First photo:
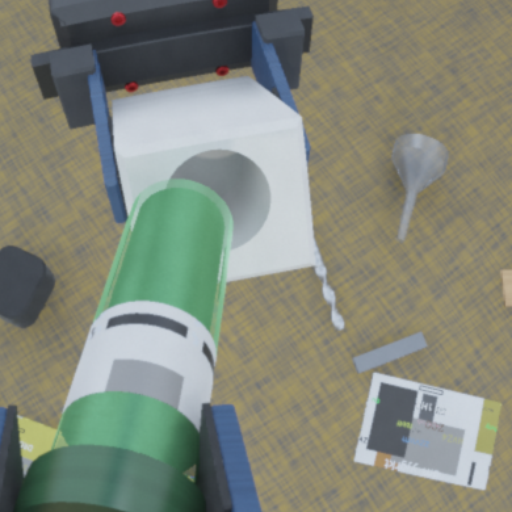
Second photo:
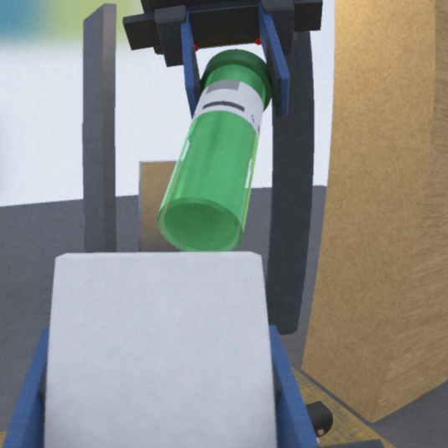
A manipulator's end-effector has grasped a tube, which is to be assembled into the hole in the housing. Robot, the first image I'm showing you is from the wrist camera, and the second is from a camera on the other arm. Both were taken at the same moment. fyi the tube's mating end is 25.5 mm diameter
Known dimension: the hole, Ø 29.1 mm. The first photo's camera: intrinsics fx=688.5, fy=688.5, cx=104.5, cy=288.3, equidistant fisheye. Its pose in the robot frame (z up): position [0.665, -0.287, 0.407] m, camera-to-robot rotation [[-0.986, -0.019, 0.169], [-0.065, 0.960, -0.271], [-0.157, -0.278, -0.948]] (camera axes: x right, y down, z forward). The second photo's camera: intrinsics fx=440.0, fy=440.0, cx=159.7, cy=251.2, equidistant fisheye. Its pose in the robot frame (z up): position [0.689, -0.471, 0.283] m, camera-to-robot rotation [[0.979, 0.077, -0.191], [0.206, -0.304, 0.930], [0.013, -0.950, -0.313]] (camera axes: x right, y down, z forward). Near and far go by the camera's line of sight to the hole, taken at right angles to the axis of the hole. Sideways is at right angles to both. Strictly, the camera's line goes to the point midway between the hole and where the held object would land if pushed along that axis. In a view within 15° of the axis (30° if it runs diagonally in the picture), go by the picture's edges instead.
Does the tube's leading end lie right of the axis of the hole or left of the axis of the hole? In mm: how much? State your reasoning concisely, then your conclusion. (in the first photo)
Tip at [181, 221], hole at [217, 202]
Gap along the axis ≈ 13.5 mm
Pushed straight in, it lands at [176, 203]
Its miss has a component of 39.0 px left
Scale that way ≈ 3.77 px/mm
Offset = 39.0 / 3.77 = 10.3 mm
Answer: Left, 10.3 mm
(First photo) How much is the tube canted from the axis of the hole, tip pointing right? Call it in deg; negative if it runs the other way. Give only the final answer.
17
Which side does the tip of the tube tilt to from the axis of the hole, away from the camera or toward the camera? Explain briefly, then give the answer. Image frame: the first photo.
Tip at [181, 221]
50 mm back along its center line: [146, 370]
If it were straight, that would be at [209, 318]
The difference has a component of 35.6 px away from the camera
At about 4.61 px/mm, that's 35.6 / 4.61 = 7.7 mm
Its back end leans asin(7.7 / 50) = 9° that way, so its tip points toward the camera
Answer: Toward
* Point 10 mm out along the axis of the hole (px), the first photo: [223, 215]
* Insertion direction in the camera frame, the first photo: [0.00, -0.44, 0.90]
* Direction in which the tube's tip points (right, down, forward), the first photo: [0.22, -0.65, 0.73]
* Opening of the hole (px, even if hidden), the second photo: [161, 277]
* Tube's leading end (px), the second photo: [198, 231]
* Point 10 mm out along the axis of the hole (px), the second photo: [161, 245]
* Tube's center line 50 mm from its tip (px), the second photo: [225, 131]
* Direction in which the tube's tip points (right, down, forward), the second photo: [-0.25, 0.77, -0.59]
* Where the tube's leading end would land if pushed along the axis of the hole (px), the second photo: [201, 274]
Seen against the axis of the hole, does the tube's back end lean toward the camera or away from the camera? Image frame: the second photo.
Away
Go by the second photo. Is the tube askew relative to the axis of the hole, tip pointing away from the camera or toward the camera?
Toward
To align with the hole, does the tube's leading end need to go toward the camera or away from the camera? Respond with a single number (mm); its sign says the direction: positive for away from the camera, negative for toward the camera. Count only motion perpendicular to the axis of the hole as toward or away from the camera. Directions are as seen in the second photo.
1.2
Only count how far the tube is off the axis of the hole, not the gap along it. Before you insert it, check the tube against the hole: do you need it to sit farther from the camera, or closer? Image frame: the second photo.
Farther
